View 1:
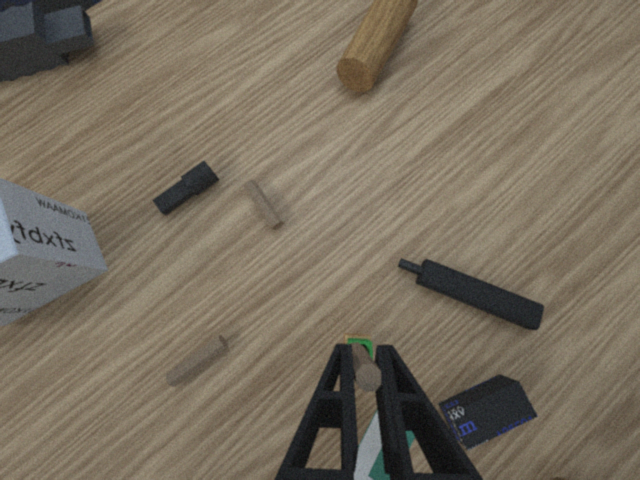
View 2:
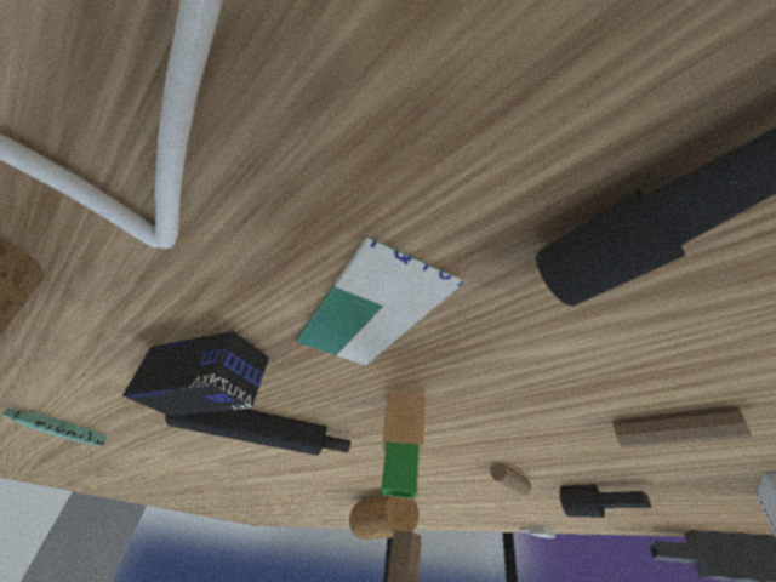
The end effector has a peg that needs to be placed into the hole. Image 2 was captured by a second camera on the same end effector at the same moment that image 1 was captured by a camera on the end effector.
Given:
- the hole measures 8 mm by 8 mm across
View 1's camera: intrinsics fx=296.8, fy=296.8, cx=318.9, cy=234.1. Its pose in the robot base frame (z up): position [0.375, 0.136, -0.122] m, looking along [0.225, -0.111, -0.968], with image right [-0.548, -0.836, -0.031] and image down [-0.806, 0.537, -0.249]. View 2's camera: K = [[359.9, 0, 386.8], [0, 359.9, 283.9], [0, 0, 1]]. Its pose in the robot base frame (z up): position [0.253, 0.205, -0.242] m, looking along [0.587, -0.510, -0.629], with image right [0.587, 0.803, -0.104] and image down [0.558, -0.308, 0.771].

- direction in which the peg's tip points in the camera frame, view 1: [-0.01, 0.15, 0.99]
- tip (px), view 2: (407, 534)
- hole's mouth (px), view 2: (398, 494)
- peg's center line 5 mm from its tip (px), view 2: (405, 556)
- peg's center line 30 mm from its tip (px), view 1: (367, 376)

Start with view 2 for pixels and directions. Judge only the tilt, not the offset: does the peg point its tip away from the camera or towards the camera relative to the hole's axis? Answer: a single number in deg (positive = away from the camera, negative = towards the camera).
6

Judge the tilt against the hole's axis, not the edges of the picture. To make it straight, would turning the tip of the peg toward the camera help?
Yes
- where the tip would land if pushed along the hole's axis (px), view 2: (409, 496)
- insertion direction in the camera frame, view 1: [0.03, 0.25, 0.97]

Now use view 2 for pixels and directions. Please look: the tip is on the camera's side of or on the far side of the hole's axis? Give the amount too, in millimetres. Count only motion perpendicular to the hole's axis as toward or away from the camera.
far side, 2 mm

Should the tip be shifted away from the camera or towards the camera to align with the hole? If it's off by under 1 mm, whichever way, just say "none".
towards
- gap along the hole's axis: 10 mm
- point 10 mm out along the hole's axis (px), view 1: (363, 356)
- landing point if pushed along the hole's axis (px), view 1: (353, 349)
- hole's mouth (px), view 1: (360, 353)
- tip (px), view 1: (355, 352)
